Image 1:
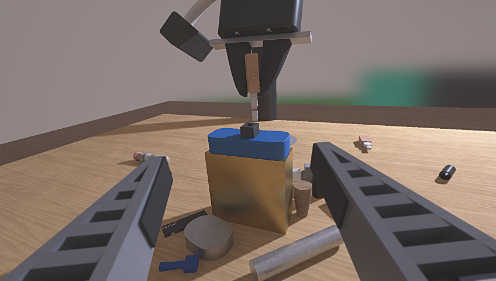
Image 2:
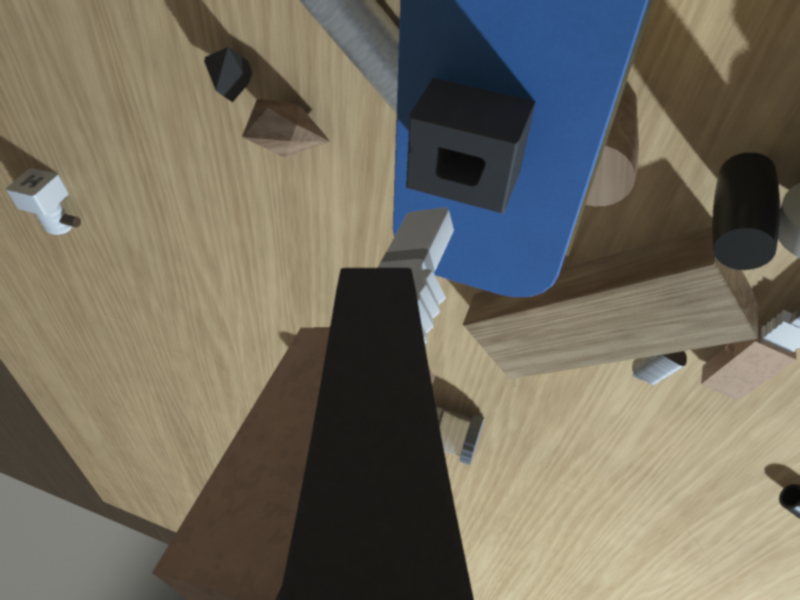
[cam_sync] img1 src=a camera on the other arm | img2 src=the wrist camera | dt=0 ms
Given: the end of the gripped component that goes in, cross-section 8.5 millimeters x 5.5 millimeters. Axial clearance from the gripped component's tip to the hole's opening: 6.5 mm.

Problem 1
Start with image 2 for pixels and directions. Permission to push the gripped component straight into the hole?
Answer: No. Twist the gripped component 27° clockwise, as seen from its tail end. Shift the gripped component 8.0 mm nearer to the camera. Then slide it straight in.
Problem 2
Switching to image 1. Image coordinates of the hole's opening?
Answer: x=249, y=124
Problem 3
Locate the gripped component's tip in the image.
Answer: x=255, y=120
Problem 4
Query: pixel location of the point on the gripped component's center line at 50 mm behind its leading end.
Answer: x=252, y=73
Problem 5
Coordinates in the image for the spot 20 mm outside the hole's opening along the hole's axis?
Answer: x=248, y=107
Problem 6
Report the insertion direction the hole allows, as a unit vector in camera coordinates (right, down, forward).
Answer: [0.06, 0.94, 0.33]
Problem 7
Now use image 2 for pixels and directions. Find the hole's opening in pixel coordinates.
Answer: x=457, y=167
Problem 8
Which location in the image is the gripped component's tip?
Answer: x=432, y=221
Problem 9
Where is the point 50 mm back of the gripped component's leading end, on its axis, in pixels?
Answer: x=311, y=461
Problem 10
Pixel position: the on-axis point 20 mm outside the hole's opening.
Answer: x=420, y=242
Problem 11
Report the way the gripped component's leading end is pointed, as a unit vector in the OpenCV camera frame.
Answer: [0.35, -0.70, 0.62]
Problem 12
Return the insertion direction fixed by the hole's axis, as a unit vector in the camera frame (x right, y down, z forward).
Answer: [0.35, -0.71, 0.61]
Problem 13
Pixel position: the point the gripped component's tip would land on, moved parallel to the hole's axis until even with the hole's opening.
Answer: x=443, y=198
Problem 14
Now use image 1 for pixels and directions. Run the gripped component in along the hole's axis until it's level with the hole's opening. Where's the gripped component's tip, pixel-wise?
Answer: x=255, y=125
